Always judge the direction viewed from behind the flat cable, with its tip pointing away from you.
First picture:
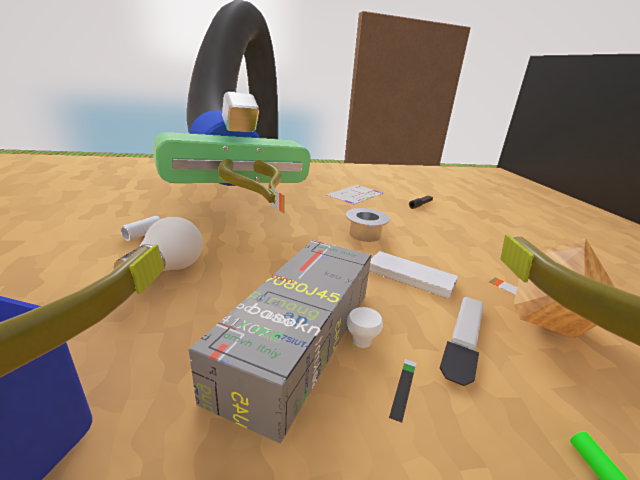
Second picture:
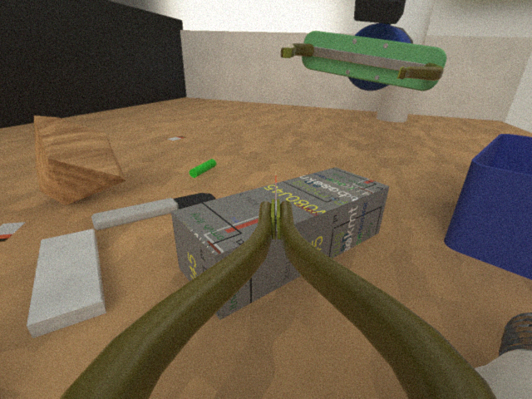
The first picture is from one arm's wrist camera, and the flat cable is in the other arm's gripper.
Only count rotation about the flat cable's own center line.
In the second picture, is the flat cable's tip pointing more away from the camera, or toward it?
away
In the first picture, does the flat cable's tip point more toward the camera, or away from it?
toward
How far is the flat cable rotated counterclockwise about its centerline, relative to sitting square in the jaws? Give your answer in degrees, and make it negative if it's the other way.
-2
